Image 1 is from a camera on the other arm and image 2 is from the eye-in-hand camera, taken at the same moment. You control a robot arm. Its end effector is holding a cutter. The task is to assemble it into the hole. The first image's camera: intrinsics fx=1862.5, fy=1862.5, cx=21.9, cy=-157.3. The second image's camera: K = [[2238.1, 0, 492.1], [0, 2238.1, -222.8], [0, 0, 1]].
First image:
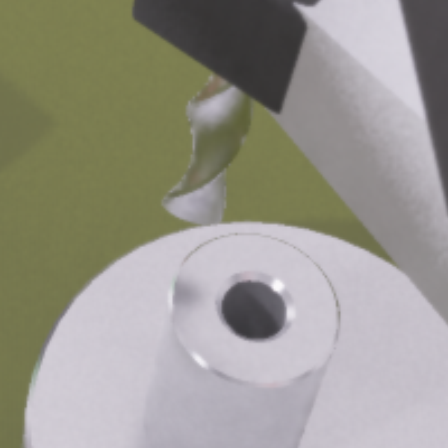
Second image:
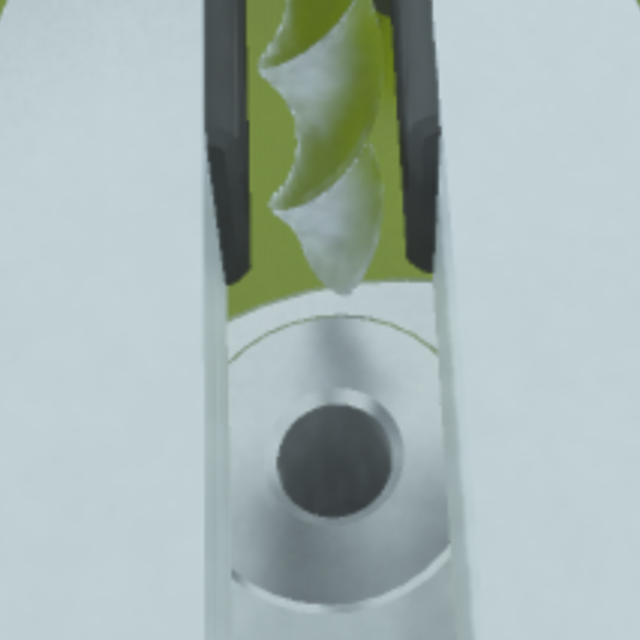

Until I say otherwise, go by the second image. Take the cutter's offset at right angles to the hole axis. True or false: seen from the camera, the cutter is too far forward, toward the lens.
False
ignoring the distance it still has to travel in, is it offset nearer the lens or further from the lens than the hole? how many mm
further from the lens, 10.0 mm
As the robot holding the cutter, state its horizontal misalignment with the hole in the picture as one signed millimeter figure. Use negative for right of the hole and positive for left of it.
-1.4 mm
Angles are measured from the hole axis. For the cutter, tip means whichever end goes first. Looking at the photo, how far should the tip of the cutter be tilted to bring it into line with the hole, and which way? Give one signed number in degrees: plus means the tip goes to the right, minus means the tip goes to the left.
2°
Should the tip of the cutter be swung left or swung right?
It should be swung right.
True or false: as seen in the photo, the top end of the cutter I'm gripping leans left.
False
